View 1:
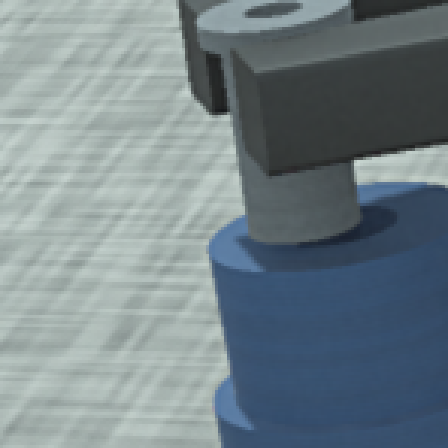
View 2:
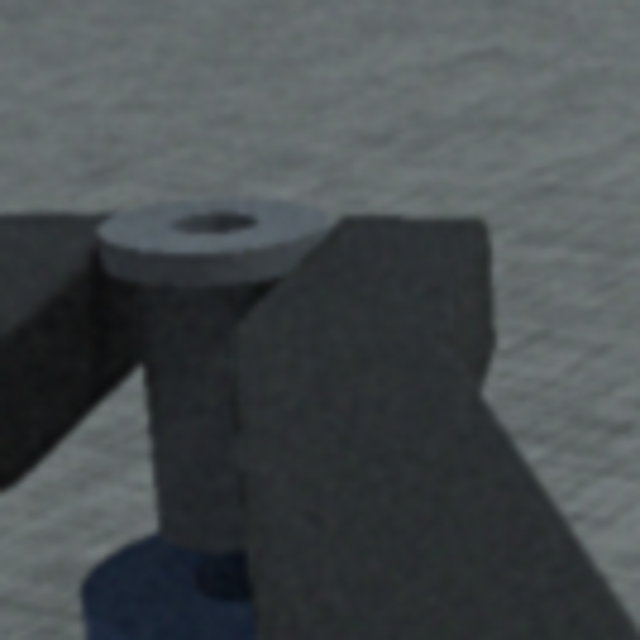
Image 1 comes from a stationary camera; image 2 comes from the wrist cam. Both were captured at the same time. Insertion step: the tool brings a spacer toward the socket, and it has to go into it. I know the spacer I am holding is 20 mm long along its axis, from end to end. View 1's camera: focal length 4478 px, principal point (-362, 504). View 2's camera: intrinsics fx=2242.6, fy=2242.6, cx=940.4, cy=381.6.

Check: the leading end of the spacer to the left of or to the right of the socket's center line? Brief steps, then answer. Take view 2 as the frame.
Tip at (240, 521), socket at (279, 570)
Gap along the axis ≈ 1.9 mm
Pushed straight in, it lands at (242, 549)
Its miss has a component of 35.4 px to the left
Scale that way ≈ 16.54 px/mm
Offset = 35.4 / 16.54 = 2.1 mm
Answer: Left

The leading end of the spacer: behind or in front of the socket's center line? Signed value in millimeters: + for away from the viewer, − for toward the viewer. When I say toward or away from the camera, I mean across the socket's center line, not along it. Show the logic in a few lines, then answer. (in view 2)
View 2: tip at (240, 521), socket at (279, 570)
View 1: tip at (305, 225), socket at (338, 226)
Let g be the gap along the axis, d the offset away from view 2's camera, and s the offset to the right in view 2
s ≈ -2.1 mm
In view 2 it looks 3.4 mm out along the axis: 0.93 g + 0.36 d = 3.4
In view 1 it looks -2.9 mm across the axis (right is positive): -0.88 d - 0.48 s = -2.9
Solving: g = 1.9 mm, d = 4.4 mm
Answer: 4.4

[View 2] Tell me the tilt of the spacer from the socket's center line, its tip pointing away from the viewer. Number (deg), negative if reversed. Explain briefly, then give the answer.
If it were straight, the spacer would be seen about 70° from end-on
It's seen about 68° from end-on
Its tail end leans 70 - 68 = 2° toward the viewer, so its tip points away from the viewer
Answer: 2
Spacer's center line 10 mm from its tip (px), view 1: (288, 116)
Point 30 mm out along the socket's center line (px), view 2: (241, 94)
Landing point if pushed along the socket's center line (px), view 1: (308, 245)

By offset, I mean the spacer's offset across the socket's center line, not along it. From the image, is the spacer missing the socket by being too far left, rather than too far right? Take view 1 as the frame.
Yes
